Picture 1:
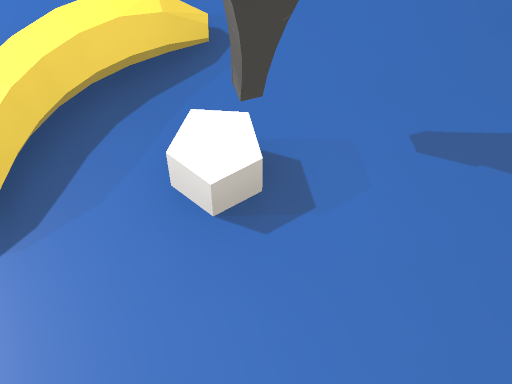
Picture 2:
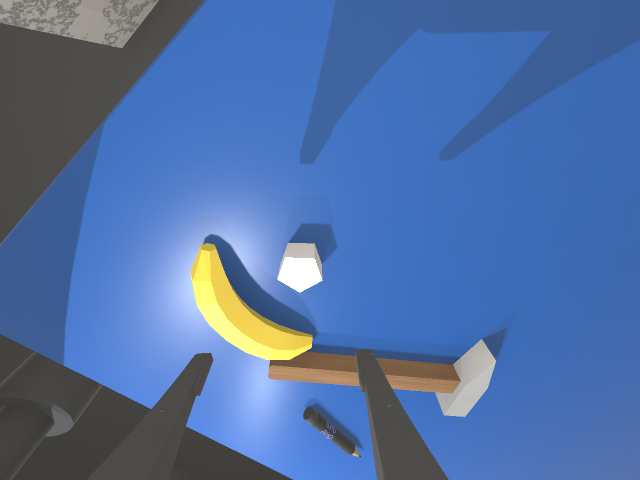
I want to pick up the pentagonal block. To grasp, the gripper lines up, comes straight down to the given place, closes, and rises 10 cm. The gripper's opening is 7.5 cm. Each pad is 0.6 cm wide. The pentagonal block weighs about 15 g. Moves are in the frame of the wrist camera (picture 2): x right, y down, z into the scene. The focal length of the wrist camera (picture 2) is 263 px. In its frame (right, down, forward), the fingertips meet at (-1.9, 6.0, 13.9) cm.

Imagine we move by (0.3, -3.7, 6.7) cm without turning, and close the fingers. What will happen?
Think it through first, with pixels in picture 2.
Open fingertips: (251, 270) and (346, 268)
Their height above the table: 1.5 cm
Way in: clear.
The fingers overlap it by 0.7 cm from their tips.
Width at the pads: 3.2 cm
Once gripped, the pads press on it about 20° from head-on.
Weight: about 15 g
Center of mass: (300, 265), 0.1 cm horizontally from the middle of where it's gripped
The pads can hold that.
Answer: It's held firmly, and lifts cleanly.
